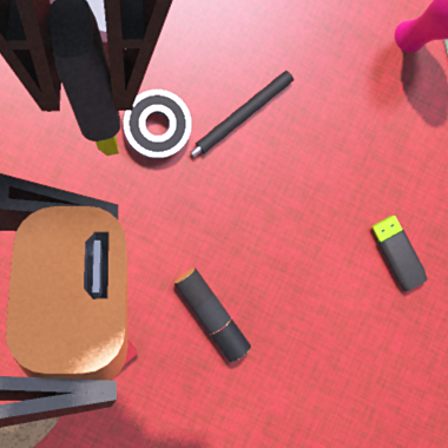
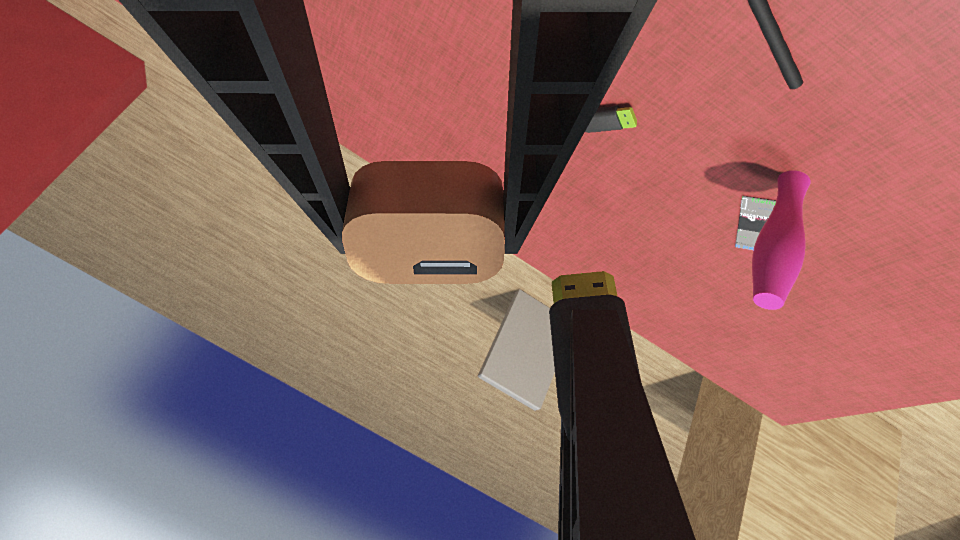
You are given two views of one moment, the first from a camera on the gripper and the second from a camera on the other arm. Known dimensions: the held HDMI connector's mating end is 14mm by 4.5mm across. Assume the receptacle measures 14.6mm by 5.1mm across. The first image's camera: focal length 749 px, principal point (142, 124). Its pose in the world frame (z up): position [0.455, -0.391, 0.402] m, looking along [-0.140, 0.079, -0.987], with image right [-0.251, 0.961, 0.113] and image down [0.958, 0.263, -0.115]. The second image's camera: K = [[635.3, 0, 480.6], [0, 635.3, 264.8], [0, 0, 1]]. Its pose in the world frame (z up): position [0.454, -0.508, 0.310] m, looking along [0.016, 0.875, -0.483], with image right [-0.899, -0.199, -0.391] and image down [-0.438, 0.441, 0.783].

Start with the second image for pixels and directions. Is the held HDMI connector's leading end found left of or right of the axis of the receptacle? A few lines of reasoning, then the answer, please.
Tip at (582, 279), receptacle at (445, 267)
Gap along the axis ≈ 2.2 mm
Pushed straight in, it lands at (581, 271)
Its miss has a component of 135.8 px right
Scale that way ≈ 4.39 px/mm
Offset = 135.8 / 4.39 = 30.9 mm
Answer: right
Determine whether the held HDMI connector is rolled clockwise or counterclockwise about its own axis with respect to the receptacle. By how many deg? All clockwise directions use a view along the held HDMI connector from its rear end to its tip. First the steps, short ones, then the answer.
Across its tip, its midline runs from (551, 282) to (613, 276)
Matched to the receptacle, that would run from (551, 279) to (613, 279)
So it's rolled about 8° counterclockwise
Answer: counterclockwise, 8 degrees
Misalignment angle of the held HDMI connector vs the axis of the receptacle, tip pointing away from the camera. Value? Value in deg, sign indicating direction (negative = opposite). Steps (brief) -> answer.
If it were straight, the held HDMI connector would be seen about 53° from end-on
It's seen about 47° from end-on
Its rear end leans 53 - 47 = 6° closer to the camera, so its tip points farther from the camera
Answer: 6
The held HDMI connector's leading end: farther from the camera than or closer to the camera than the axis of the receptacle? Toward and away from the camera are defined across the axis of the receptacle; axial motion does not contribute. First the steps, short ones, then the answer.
The second image: tip at (582, 279), receptacle at (445, 267)
The first image: tip at (105, 129), receptacle at (96, 264)
Let g be the gap along the axis, d the offset away from the second image's camera, and s the offset to the right in the second image
s ≈ 30.9 mm
In the second image it looks 1.3 mm out along the axis: 0.78 g + 0.62 d - 0.09 s = 1.3
In the first image it looks 7.5 mm across the axis (right is positive): 0.99 d + 0.13 s = 7.5
Solving: g = 2.4 mm, d = 3.5 mm
Answer: farther
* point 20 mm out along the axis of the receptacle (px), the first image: (89, 228)
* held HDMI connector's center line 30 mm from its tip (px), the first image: (80, 53)
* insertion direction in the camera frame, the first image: [0.01, 0.50, 0.87]
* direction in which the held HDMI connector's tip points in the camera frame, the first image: [0.12, 0.49, 0.86]
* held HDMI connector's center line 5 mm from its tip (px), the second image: (584, 295)
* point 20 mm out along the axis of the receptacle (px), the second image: (441, 342)
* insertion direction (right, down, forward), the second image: [0.00, -0.78, 0.63]
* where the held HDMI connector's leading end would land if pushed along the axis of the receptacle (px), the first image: (105, 134)
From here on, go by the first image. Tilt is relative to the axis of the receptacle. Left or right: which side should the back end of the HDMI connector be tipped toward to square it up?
Right
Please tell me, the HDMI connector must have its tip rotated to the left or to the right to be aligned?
To the left.
